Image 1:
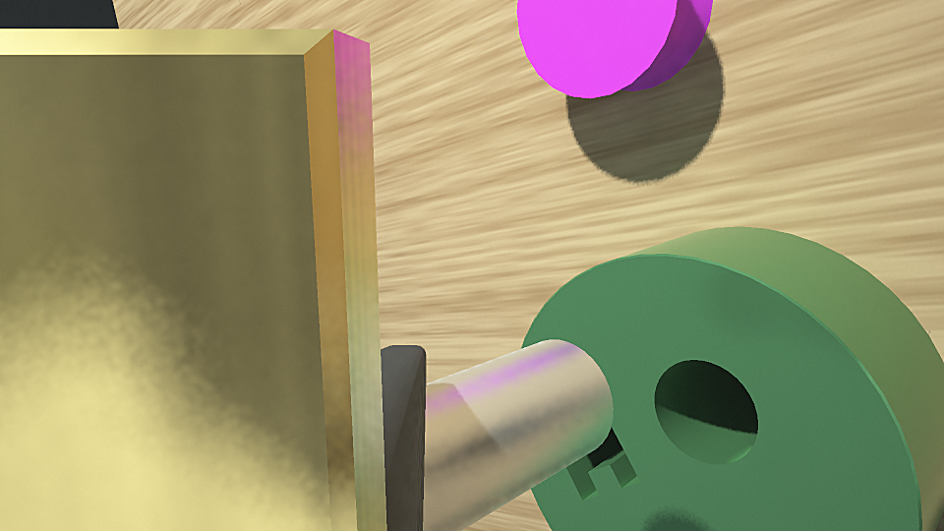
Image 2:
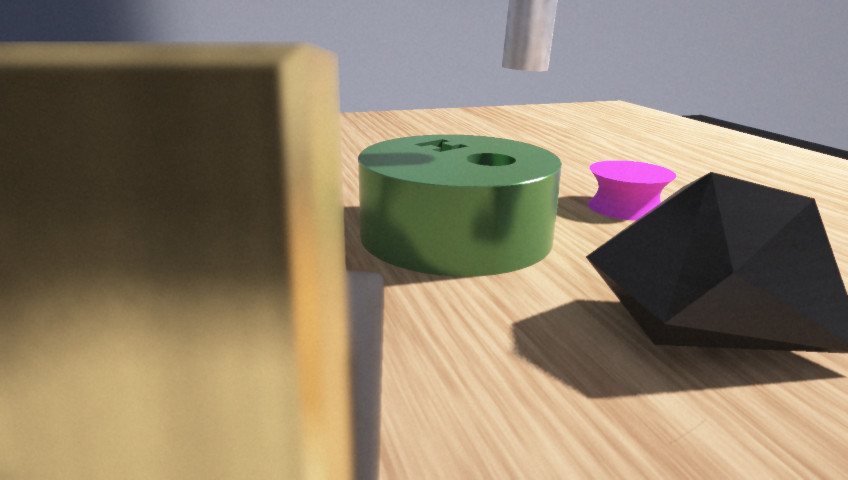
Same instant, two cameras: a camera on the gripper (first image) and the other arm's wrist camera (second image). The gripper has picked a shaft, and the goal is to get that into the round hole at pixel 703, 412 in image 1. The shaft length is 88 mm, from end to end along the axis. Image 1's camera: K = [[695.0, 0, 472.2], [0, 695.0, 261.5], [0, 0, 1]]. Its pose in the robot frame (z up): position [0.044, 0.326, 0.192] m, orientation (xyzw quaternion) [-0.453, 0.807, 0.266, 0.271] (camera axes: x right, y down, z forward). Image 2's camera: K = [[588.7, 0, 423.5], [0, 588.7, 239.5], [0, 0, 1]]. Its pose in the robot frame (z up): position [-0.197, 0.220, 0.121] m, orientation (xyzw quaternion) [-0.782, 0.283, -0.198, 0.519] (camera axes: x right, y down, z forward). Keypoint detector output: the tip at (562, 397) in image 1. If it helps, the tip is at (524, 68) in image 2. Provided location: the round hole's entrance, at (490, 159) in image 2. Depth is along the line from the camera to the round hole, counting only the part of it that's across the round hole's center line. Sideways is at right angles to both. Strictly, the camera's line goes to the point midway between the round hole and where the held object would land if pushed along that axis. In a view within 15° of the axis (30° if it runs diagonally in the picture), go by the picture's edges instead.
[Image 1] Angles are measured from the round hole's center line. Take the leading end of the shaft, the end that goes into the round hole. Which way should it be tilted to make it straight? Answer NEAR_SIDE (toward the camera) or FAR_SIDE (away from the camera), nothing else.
NEAR_SIDE
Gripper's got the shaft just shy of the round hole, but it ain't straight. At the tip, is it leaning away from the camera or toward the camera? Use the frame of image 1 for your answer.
Away
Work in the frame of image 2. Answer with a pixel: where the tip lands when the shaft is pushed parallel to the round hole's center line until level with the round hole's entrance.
(517, 154)
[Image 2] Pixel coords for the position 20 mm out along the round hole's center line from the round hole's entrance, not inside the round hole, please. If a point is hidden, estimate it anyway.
(493, 120)
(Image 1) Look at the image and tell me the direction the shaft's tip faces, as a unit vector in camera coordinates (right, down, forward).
[0.68, -0.14, 0.72]
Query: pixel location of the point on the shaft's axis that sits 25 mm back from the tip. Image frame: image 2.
(531, 14)
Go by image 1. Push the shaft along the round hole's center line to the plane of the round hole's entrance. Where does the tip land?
(669, 338)
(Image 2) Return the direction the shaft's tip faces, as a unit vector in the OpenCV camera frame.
[-0.06, 0.92, 0.38]
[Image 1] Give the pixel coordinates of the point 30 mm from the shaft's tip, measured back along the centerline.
(454, 448)
